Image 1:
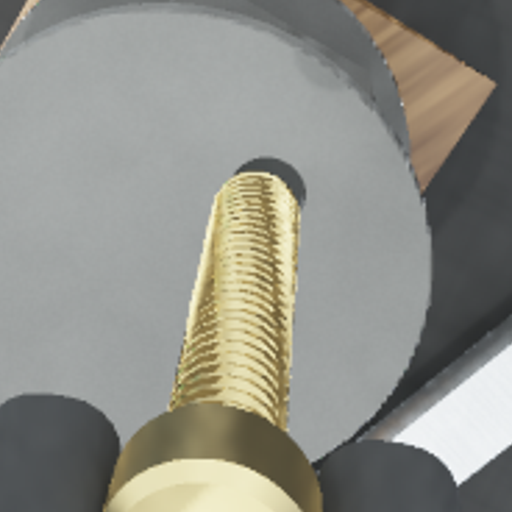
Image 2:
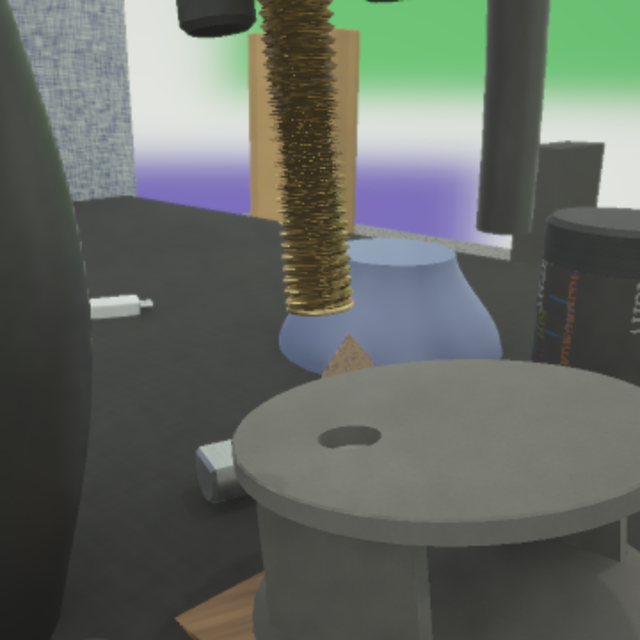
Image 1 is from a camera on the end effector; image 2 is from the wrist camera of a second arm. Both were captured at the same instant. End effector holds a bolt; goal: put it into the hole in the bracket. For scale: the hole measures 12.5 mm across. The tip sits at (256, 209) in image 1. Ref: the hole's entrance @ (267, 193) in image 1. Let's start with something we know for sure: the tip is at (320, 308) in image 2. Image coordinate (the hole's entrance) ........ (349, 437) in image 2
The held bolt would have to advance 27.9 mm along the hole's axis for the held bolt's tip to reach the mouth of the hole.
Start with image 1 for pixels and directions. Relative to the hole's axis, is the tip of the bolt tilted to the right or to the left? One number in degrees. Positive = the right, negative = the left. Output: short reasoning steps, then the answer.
Tip at (256, 209)
50 mm back along its center line: (221, 458)
If it were straight, that would be at (234, 475)
The difference has a component of 13.9 px to the left
At about 10.81 px/mm, that's 13.9 / 10.81 = 1.3 mm
Its rear end leans asin(1.3 / 50) = 1° that way, so its tip points to the right
Answer: 1
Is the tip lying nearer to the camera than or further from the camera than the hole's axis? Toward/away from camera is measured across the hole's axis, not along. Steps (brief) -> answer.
Image 1: tip at (256, 209), hole at (267, 193)
Image 2: tip at (320, 308), hole at (349, 437)
Let g be the gap along the axis, d the offset away from image 1's camera, and s the offset to the right in image 1
s ≈ -1.4 mm
In image 1 it looks 2.3 mm out along the axis: 0.46 g + 0.89 d + 0.01 s = 2.3
In image 2 it looks 21.9 mm out along the axis: 0.93 g + 0.33 d + 0.13 s = 21.9
Solving: g = 27.9 mm, d = -11.8 mm
Answer: Nearer
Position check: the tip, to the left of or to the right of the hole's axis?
Left
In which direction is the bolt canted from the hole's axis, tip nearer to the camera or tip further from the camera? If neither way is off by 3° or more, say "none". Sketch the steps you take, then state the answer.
If it were straight, the bolt would be seen about 28° from end-on
It's seen about 26° from end-on
Its rear end leans 28 - 26 = 2° nearer to the camera, so its tip points further from the camera
Answer: none
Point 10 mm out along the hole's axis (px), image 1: (265, 224)
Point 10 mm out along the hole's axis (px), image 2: (345, 387)
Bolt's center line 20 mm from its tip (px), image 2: (310, 190)
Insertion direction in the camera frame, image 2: [0.09, 0.98, 0.18]
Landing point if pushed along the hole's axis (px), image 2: (334, 461)
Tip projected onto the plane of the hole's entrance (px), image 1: (263, 124)
